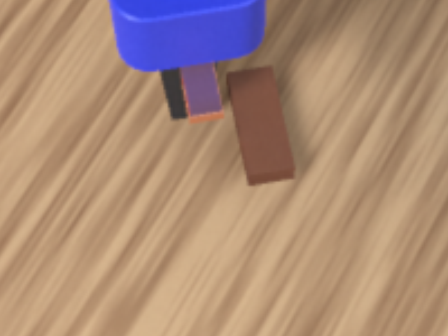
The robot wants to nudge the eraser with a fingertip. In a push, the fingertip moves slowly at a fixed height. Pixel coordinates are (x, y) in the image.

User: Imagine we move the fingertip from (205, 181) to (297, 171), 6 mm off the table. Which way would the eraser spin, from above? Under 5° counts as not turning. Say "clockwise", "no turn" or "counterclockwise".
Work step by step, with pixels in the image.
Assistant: In the image, it goes mostly right.
The center of mass is at (260, 125).
The push's line passes below the center of mass.
Pushing right, below the center of mass, turns it counterclockwise.
Answer: counterclockwise
